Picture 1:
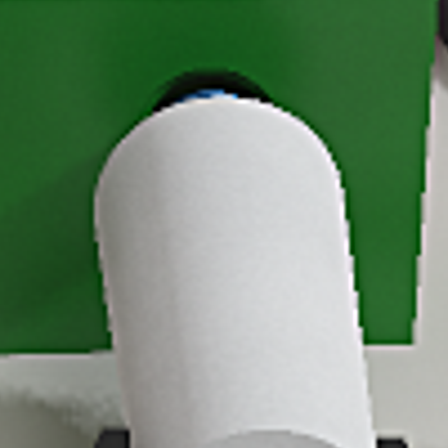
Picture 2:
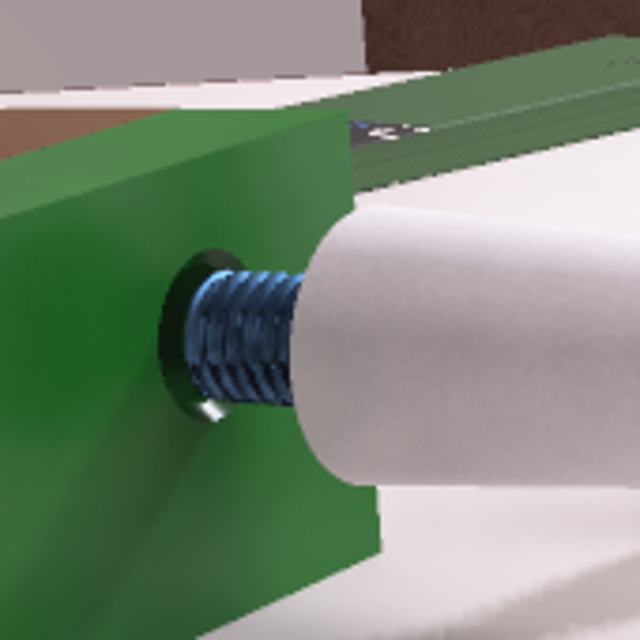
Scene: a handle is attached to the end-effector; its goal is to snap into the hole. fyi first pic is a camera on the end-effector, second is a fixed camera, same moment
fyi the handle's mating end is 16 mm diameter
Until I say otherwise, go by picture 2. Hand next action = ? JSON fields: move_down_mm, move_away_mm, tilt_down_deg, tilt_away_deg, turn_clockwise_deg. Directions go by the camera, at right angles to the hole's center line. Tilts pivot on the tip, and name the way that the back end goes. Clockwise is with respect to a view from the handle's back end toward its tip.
{"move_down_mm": 0.0, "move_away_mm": 0.0, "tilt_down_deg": 0, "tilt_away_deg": 0, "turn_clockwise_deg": 0}

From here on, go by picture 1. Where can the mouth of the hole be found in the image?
(208, 135)

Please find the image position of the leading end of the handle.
(208, 139)

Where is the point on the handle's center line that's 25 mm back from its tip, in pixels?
(220, 223)

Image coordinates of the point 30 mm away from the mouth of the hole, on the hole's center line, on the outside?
(223, 238)

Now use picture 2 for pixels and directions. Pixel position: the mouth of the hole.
(211, 335)

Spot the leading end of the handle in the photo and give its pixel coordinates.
(219, 335)

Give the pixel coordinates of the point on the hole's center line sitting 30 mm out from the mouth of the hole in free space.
(428, 349)

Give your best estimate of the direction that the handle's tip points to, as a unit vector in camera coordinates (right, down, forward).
[-0.69, -0.07, 0.72]

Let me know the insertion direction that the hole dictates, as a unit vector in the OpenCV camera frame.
[-0.69, -0.07, 0.72]

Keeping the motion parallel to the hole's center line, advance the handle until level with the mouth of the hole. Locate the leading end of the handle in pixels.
(210, 335)

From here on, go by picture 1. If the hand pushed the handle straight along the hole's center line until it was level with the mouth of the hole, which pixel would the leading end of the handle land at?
(208, 135)
